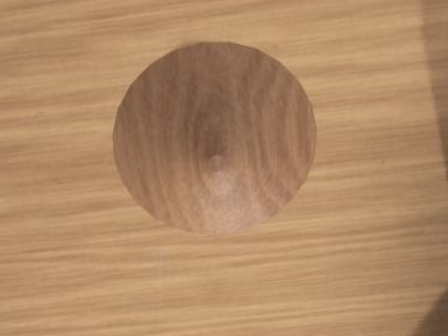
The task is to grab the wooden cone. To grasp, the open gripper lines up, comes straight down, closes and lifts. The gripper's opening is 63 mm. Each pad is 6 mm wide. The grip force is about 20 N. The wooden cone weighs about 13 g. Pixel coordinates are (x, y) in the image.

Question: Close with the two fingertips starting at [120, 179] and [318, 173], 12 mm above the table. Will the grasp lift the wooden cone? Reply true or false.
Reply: false
